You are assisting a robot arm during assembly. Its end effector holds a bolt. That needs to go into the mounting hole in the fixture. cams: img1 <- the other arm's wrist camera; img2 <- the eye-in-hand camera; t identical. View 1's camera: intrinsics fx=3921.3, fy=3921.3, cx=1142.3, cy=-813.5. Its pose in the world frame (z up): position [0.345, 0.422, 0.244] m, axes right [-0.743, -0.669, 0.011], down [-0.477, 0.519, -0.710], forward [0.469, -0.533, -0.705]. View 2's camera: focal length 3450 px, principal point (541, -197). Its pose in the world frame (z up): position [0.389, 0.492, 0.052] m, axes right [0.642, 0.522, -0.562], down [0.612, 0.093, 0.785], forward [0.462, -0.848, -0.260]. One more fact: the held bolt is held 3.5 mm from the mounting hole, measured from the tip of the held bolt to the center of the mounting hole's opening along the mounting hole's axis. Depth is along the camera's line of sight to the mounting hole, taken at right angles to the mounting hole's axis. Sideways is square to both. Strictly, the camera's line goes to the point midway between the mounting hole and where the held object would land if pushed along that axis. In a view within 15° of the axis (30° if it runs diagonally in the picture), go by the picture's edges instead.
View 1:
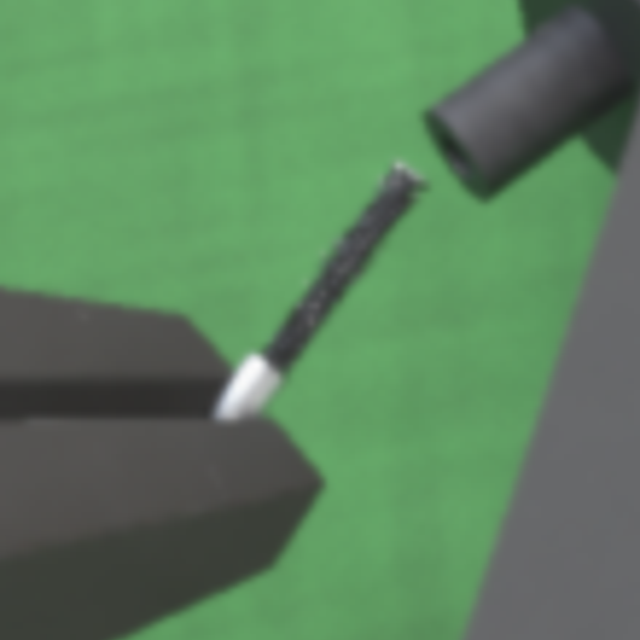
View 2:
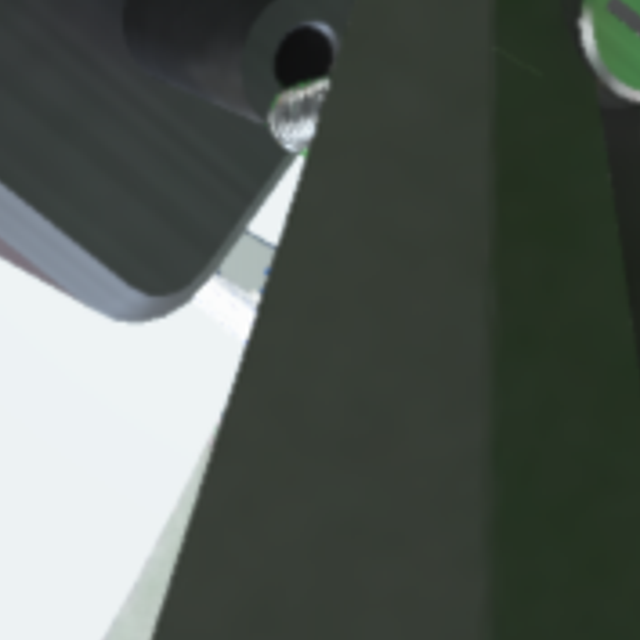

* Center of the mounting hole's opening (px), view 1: (456, 156)
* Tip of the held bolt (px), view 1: (412, 172)
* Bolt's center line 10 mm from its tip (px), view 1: (311, 310)
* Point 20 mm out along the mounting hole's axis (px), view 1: (186, 353)
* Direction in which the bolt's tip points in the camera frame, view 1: [0.55, -0.75, 0.36]
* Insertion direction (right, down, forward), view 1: [0.73, -0.48, 0.49]
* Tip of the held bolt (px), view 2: (295, 119)
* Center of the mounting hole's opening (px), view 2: (306, 60)
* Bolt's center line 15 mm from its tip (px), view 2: (482, 70)
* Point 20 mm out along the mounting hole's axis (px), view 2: (554, 157)
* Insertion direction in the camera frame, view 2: [-0.58, -0.15, 0.80]
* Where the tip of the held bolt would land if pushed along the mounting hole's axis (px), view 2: (256, 103)
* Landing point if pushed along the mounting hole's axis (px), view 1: (458, 139)
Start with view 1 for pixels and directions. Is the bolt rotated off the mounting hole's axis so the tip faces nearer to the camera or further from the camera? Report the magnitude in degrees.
Nearer, 9.0 degrees
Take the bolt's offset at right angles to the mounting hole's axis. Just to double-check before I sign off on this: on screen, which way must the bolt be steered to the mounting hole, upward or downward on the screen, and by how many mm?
Downward, 0.8 mm
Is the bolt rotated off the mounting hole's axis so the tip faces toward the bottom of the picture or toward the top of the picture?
Up
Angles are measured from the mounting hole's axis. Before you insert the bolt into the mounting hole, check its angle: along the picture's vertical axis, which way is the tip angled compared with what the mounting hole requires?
Up
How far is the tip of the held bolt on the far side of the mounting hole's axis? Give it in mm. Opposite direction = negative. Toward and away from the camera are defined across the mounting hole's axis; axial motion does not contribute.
-3.1
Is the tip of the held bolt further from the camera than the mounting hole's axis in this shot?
No
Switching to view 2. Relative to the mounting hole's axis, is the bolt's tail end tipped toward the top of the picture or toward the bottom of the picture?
Up
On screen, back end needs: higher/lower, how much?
Lower, 19.3°
